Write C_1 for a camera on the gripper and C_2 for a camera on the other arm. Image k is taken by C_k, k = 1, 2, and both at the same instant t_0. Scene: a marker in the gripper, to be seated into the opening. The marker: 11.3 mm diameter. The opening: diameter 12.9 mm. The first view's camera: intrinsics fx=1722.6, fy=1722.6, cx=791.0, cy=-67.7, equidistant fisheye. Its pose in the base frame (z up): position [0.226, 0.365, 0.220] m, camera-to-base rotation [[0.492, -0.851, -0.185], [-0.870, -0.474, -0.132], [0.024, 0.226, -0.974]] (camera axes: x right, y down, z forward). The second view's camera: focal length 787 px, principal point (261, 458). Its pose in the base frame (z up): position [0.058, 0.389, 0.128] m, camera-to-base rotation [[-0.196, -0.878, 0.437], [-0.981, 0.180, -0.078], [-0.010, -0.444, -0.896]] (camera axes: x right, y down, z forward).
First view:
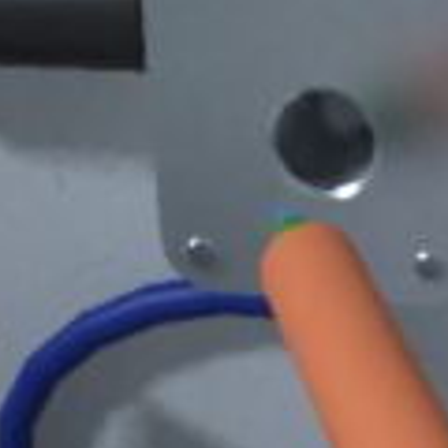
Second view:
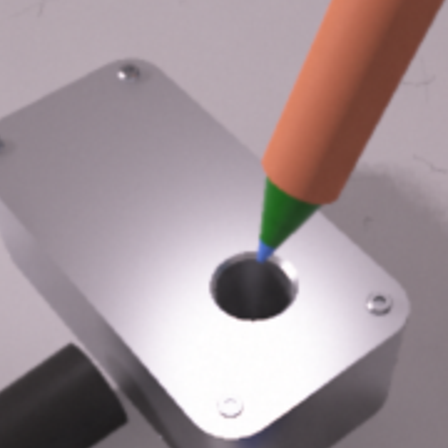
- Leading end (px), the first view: (284, 213)
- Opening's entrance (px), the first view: (322, 143)
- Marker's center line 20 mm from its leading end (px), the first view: (321, 293)
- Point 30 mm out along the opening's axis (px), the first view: (258, 239)
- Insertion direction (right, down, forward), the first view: [-0.02, -0.23, 0.97]
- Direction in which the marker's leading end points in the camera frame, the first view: [-0.45, -0.29, 0.84]
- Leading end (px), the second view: (260, 259)
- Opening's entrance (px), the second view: (254, 286)
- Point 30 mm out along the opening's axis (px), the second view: (249, 135)
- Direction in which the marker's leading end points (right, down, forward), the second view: [-0.38, 0.59, 0.71]
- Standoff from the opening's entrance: 12.0 mm
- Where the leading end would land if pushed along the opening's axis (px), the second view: (261, 310)
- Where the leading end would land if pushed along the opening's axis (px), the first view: (308, 177)
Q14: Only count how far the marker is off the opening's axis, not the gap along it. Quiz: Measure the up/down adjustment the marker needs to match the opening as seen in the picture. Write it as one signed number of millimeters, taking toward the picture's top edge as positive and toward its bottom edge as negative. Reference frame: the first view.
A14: +4.5 mm
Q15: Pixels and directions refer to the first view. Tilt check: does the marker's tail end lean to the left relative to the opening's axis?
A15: No
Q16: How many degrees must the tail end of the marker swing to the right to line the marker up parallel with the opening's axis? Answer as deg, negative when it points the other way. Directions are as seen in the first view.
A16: -25.7
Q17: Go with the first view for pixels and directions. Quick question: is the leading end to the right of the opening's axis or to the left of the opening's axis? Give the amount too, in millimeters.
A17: 2.2 mm left
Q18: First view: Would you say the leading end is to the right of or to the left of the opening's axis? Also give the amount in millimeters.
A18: 2.2 mm left
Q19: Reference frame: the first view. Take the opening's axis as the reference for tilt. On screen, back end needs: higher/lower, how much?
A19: Higher, 5.1°
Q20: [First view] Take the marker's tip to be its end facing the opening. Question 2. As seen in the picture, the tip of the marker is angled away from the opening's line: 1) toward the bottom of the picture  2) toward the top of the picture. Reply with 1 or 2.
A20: 2
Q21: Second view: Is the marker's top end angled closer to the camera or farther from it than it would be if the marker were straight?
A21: It's angled farther from the camera.
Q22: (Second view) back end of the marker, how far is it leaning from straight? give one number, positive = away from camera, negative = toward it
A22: +13.1°
